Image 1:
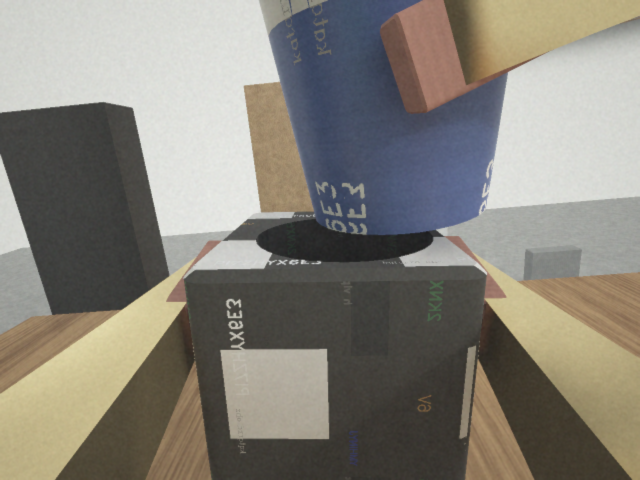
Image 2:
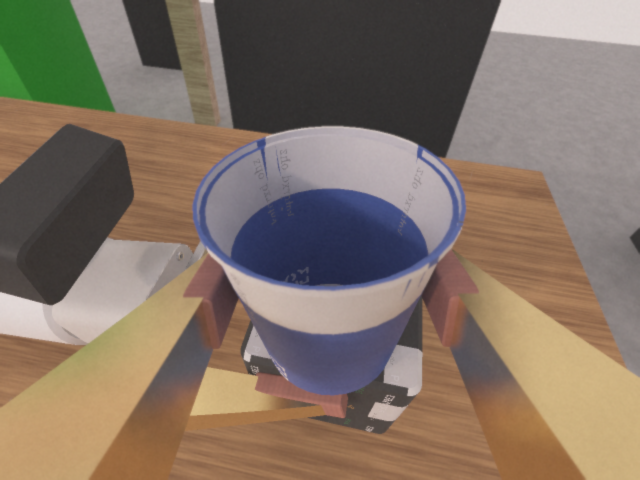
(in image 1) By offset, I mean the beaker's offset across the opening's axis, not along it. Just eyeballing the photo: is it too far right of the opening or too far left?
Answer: It's too far right.
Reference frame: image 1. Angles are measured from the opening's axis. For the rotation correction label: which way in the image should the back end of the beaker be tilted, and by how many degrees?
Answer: Right, 5°
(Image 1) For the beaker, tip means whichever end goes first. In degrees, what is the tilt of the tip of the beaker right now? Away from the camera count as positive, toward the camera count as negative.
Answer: +5°
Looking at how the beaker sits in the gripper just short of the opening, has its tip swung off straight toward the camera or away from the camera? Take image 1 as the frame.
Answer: Its tip has swung 5° away from the camera.
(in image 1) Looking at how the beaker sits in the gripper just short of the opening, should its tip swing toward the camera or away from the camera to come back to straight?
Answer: Its tip should swing 5° toward the camera.
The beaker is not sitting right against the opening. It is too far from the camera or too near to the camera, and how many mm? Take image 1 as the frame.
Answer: Too far from the camera, by 4.8 mm.
